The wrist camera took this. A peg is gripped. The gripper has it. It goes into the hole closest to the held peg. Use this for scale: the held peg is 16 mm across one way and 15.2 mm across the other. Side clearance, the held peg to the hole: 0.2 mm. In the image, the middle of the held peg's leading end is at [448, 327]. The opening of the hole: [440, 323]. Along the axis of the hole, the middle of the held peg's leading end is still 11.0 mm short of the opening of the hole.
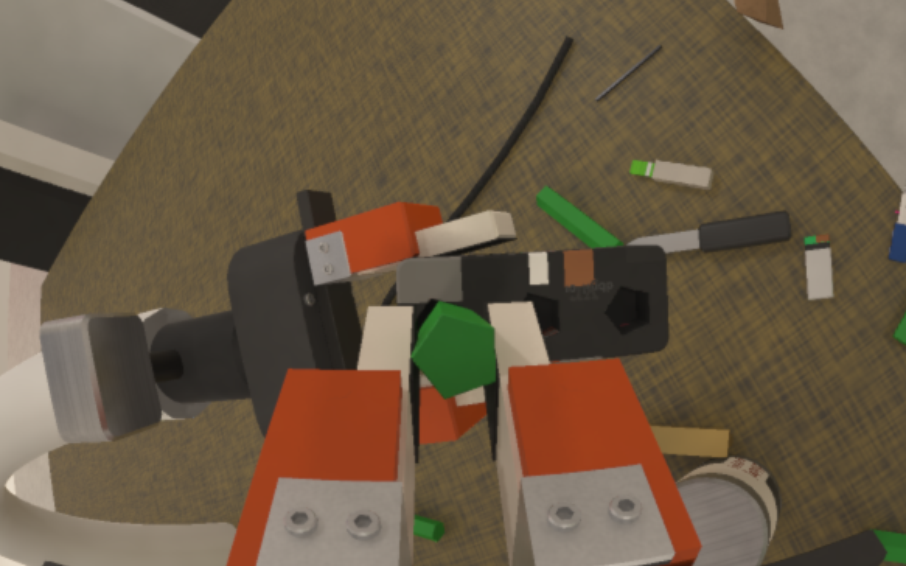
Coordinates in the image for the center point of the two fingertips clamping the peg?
[450, 345]
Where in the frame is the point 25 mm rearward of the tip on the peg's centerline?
[451, 334]
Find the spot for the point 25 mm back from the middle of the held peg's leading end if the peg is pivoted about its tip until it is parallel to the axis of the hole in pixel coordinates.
[450, 340]
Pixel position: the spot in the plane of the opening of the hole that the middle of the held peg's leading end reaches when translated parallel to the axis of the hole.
[448, 322]
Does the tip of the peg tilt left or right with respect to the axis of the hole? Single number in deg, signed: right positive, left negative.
0
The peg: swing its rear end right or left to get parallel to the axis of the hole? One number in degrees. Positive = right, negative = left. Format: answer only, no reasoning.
0
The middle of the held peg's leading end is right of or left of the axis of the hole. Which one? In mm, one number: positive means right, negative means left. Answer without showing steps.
2.5
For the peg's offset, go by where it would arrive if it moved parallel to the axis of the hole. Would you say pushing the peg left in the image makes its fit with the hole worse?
No
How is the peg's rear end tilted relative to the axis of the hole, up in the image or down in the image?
Up
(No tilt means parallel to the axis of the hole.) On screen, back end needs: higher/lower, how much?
Lower, 4°
